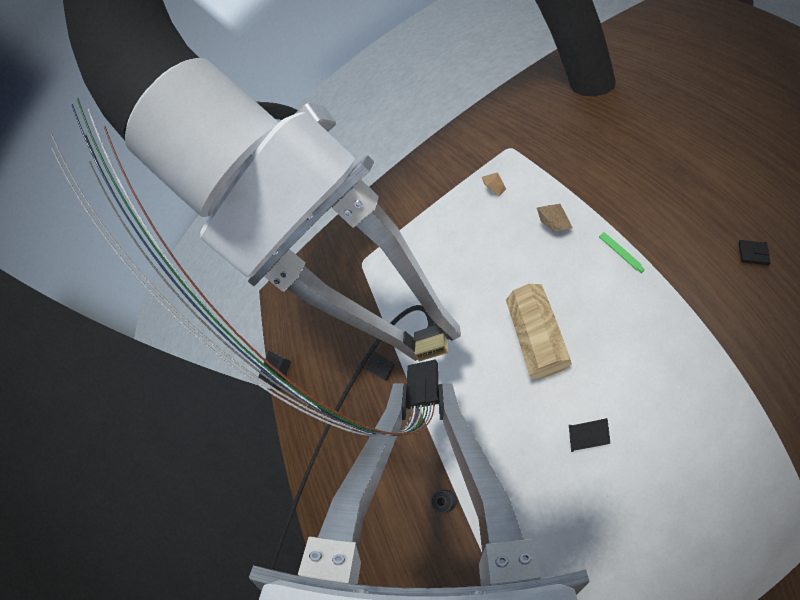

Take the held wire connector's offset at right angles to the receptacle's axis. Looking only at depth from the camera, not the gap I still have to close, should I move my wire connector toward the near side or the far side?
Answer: Toward the far side.
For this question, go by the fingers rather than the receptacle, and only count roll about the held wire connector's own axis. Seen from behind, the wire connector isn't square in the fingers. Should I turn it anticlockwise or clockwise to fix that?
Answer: clockwise
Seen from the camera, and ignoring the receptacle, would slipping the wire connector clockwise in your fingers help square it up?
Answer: Yes
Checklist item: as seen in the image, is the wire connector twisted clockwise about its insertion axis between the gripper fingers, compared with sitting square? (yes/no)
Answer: No
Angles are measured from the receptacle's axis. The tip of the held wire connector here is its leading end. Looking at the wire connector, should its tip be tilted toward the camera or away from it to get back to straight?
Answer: away
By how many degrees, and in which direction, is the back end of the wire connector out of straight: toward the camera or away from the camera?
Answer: 7°, away from the camera
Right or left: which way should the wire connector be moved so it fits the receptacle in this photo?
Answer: right
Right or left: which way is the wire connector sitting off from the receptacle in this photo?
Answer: left
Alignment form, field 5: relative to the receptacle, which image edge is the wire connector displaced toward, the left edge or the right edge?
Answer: Left edge
